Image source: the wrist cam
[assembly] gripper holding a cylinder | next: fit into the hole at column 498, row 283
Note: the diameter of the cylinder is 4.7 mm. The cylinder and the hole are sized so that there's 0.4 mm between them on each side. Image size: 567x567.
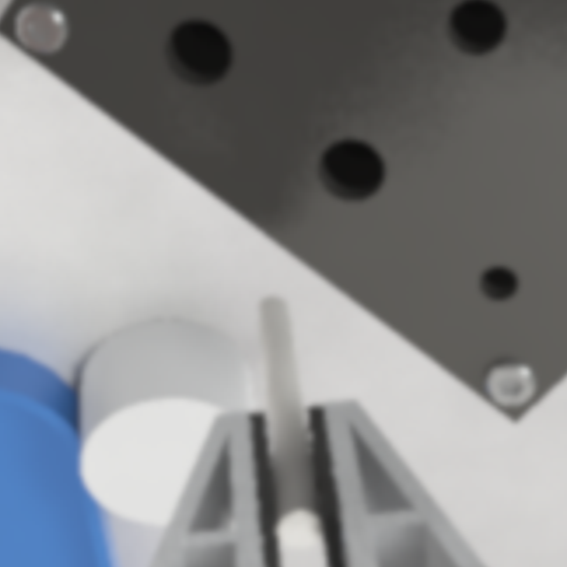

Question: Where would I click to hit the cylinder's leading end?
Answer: [272, 311]
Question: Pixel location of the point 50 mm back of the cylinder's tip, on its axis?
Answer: [296, 501]
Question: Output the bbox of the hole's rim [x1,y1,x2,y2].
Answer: [478, 265, 518, 301]
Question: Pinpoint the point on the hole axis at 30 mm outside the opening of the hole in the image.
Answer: [479, 399]
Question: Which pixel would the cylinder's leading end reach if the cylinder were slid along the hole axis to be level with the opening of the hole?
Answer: [284, 280]
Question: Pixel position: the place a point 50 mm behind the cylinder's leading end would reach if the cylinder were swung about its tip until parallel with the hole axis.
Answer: [191, 525]
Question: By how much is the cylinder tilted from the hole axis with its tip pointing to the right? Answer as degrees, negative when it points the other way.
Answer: -12
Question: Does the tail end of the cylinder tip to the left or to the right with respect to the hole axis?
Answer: Right
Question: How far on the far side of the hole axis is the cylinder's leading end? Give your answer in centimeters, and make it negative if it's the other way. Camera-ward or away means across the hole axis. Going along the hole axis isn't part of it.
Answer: 0.79
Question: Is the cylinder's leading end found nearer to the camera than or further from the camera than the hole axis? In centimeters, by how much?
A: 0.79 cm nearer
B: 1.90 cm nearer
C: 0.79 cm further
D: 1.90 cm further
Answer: C
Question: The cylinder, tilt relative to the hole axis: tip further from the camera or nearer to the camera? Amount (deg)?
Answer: Further, 7 degrees
